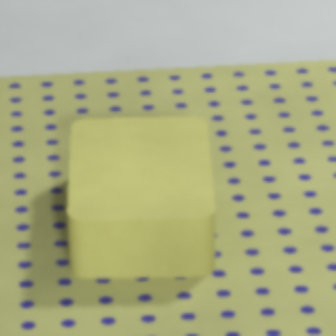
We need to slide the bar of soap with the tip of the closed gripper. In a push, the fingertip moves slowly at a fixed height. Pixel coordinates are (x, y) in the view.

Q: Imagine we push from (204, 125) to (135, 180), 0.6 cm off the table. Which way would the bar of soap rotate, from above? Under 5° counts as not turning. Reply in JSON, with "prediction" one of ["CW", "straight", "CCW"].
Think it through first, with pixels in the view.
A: In the view, it goes mostly left.
The center of mass is at (140, 194). Projected to the push's height, it's at (141, 208).
The push's line passes above the center of mass.
Pushing left, above the center of mass, turns it counterclockwise.
Answer: {"prediction": "CCW"}
